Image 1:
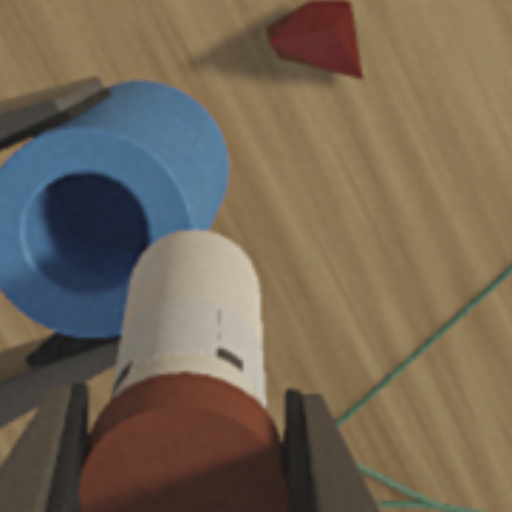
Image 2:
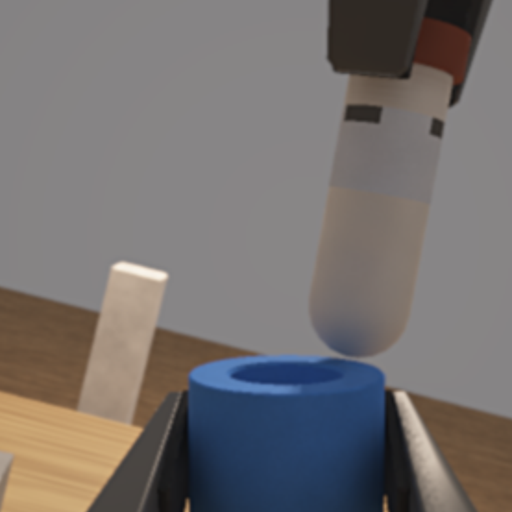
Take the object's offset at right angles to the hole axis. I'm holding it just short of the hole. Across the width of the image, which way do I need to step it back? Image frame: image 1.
To the left.
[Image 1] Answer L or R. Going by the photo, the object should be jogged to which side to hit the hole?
L
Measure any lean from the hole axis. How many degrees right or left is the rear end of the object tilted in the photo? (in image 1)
6° right.
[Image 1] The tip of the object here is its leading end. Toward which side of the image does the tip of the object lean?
Left
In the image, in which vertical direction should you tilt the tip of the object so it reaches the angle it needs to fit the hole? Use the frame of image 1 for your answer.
Down
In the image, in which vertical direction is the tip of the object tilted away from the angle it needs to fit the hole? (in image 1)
Up
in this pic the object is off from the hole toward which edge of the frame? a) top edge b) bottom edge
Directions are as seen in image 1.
b
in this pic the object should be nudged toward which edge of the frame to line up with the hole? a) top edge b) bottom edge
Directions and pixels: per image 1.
a
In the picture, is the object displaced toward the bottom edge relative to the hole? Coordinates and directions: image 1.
Yes
